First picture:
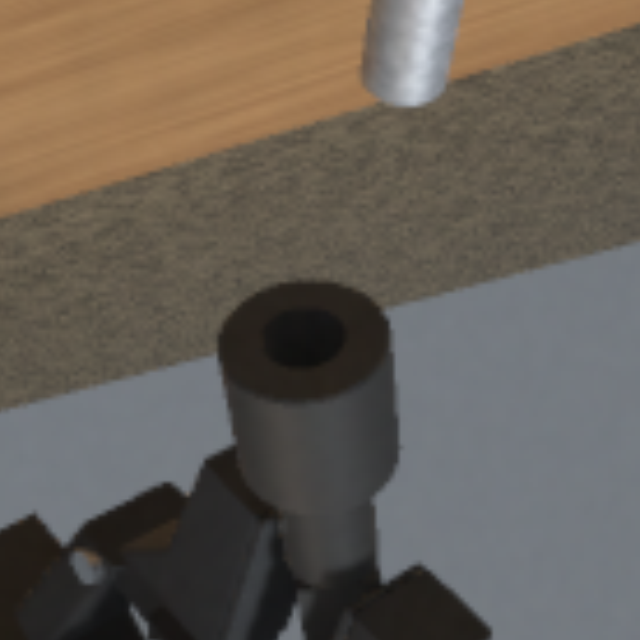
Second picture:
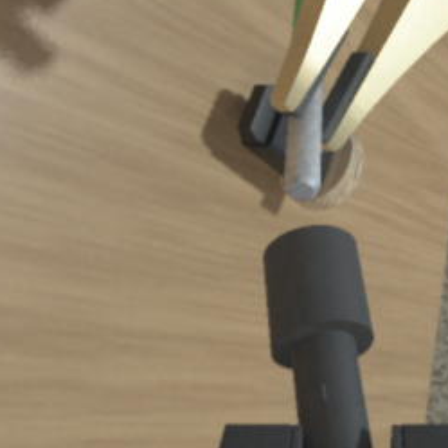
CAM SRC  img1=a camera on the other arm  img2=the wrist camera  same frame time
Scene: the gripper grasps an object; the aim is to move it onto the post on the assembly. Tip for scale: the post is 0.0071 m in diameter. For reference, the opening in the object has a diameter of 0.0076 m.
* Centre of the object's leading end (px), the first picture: (302, 337)
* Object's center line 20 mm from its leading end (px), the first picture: (321, 478)
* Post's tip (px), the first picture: (400, 87)
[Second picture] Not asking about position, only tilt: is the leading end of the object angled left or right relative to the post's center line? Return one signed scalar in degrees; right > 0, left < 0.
-9.1
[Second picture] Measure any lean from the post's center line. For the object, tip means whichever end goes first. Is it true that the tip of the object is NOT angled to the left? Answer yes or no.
no
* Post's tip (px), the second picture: (301, 191)
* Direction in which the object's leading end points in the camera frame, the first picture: [-0.18, -0.73, -0.66]
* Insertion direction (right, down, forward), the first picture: [0.00, -0.70, -0.71]
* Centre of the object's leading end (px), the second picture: (309, 250)
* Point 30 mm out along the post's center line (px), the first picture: (356, 332)
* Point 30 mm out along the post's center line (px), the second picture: (293, 337)
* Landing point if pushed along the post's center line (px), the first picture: (328, 154)
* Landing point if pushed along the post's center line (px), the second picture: (313, 153)
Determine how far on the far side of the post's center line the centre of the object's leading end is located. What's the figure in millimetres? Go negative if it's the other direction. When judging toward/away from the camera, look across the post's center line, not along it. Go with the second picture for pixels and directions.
-10.6
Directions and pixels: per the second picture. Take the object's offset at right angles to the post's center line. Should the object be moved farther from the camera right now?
Yes
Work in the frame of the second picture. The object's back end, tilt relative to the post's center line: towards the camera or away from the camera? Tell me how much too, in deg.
6.0 deg away
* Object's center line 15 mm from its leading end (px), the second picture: (322, 342)
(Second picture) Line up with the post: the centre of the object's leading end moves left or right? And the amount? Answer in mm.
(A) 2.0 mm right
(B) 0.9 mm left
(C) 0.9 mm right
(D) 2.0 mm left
D
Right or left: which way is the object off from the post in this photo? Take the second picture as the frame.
It's off to the right.
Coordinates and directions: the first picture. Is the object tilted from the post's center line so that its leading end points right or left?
Left
